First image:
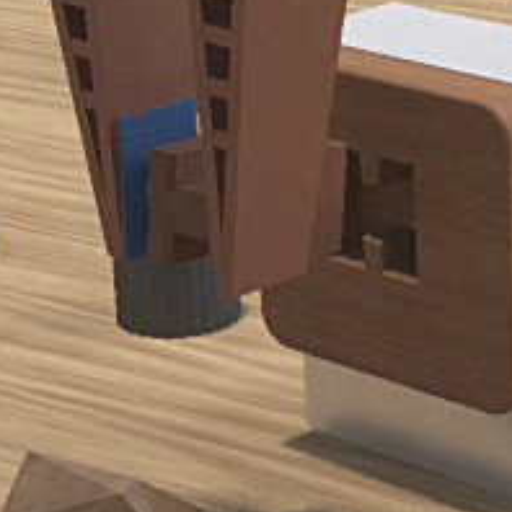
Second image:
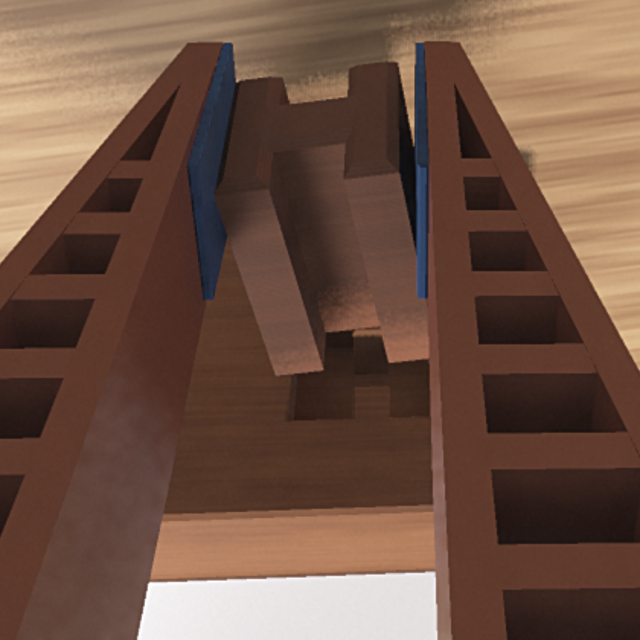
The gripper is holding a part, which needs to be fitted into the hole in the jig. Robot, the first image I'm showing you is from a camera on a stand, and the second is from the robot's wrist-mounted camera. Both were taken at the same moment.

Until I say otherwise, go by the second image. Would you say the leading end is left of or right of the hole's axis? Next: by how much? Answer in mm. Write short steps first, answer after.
Leading end at (359, 311), hole at (370, 357)
Gap along the axis ≈ 17.4 mm
Pushed straight in, it lands at (362, 410)
Its miss has a component of 9.6 px left
Scale that way ≈ 7.21 px/mm
Offset = 9.6 / 7.21 = 1.3 mm
So: left, 1.3 mm
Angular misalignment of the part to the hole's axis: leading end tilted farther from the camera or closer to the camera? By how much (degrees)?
farther, 7°
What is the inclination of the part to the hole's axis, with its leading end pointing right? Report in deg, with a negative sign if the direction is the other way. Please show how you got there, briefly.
Leading end at (359, 311)
30 mm back along its center line: (312, 130)
If it were straight, that would be at (353, 109)
The difference has a component of 41.0 px left
At about 8.92 px/mm, that's 41.0 / 8.92 = 4.6 mm
Its back end leans asin(4.6 / 30) = 9° that way, so its leading end points right
So: 9
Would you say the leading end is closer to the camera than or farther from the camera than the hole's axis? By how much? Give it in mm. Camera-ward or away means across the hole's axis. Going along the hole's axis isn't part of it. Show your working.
The second image: leading end at (359, 311), hole at (370, 357)
The first image: leading end at (304, 186), hole at (370, 212)
Let g be the gap along the axis, d the offset away from the second image's camera, and s the offset to the right in the second image
s ≈ -1.3 mm
In the second image it looks 5.8 mm out along the axis: 0.72 g + 0.69 d = 5.8
In the first image it looks -8.6 mm across the axis (down is positive): 0.91 d - 0.41 s = -8.6
Solving: g = 17.7 mm, d = -10.0 mm
So: closer, 10.0 mm
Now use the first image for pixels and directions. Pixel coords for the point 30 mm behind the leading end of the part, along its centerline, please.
(195, 214)
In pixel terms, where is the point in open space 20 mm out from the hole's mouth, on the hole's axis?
(291, 241)
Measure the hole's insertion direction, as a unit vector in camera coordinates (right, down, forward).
[0.63, -0.26, 0.73]
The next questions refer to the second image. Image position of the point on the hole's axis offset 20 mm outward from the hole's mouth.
(368, 246)
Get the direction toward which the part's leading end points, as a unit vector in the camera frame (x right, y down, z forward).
[0.14, 0.79, 0.60]
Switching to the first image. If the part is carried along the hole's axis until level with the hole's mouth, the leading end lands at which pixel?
(372, 162)
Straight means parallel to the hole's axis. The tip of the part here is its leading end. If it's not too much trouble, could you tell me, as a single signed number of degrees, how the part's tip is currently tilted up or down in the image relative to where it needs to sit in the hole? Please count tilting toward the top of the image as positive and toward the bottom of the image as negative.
-2°
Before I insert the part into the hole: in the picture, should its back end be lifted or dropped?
Dropped
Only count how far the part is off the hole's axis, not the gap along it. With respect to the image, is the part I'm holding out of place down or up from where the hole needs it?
up
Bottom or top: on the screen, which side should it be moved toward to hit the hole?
bottom
